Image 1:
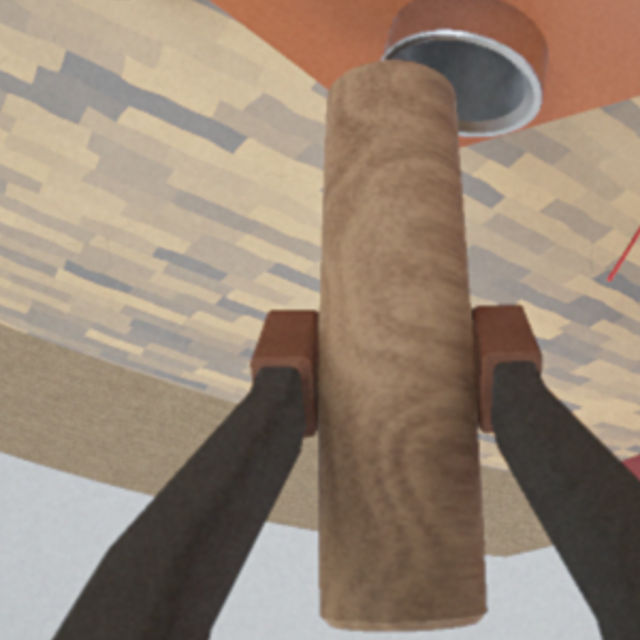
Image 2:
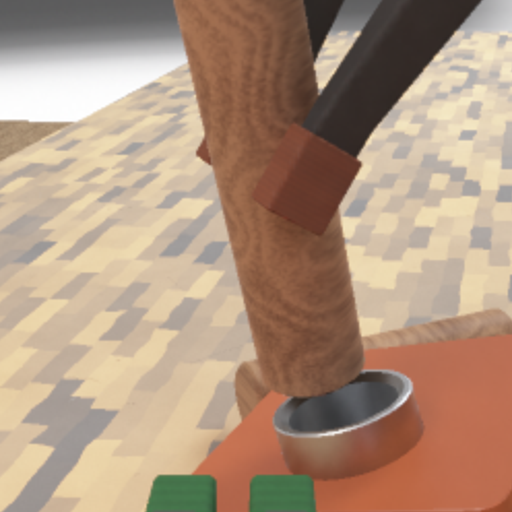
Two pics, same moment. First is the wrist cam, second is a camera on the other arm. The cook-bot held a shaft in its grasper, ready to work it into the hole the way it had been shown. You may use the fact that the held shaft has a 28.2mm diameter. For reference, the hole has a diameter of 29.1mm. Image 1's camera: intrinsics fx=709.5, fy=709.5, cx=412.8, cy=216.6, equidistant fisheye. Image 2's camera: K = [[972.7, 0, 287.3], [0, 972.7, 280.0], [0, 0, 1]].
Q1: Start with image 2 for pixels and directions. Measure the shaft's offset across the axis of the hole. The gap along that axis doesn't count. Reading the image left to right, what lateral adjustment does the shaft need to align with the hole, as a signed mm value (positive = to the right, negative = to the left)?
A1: +5 mm
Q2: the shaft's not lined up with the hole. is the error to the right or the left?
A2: to the left
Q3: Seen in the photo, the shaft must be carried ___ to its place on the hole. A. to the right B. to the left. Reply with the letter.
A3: A
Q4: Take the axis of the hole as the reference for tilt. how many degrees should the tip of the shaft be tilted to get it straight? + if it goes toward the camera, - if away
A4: +13°
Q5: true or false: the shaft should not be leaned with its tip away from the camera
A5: true
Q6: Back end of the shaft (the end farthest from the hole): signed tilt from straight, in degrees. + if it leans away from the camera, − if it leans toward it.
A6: -13°
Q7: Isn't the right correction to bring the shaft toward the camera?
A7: Yes
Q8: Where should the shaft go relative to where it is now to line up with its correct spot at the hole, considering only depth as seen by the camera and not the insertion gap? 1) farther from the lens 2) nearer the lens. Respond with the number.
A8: 2
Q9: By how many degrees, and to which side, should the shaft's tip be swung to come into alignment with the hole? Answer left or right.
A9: 5 degrees, right
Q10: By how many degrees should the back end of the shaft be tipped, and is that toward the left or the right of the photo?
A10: 5°, toward the left.
